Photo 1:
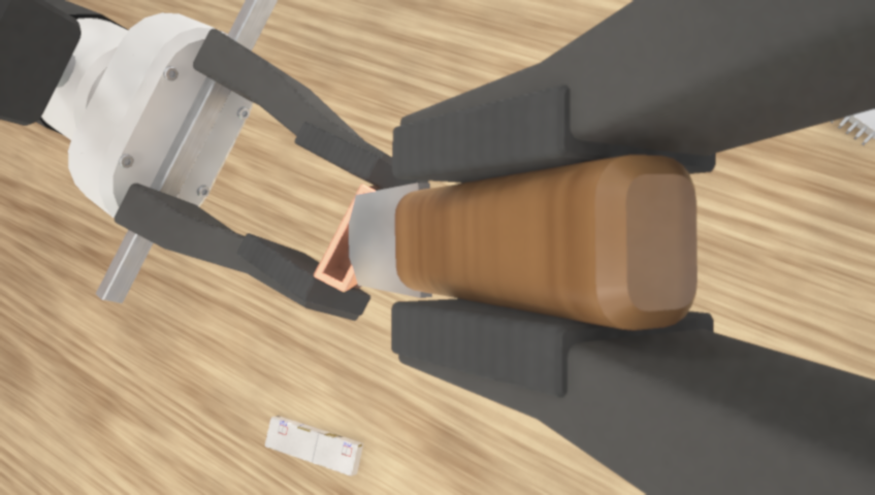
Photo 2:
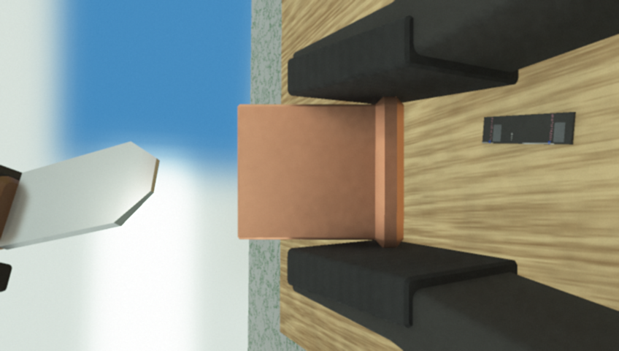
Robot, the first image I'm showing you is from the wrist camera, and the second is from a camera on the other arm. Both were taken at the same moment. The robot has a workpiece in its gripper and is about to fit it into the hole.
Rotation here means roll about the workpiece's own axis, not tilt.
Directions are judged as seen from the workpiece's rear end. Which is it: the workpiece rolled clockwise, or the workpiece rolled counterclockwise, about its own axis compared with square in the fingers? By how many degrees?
1.8° counterclockwise
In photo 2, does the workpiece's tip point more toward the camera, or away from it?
Toward
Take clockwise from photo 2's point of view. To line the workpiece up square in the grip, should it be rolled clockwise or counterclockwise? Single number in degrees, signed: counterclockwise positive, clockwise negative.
1.8
